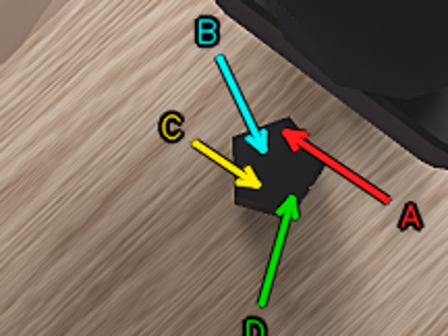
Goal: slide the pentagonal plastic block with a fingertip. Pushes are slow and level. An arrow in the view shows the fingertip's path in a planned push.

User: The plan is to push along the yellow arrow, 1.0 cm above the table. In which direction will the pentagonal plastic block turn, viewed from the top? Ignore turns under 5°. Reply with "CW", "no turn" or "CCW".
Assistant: CCW

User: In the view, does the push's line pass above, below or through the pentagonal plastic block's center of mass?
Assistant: Below it

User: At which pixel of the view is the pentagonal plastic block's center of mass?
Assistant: (274, 170)

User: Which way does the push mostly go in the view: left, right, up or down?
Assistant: right

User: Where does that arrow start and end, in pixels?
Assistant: From (195, 143) to (256, 184)
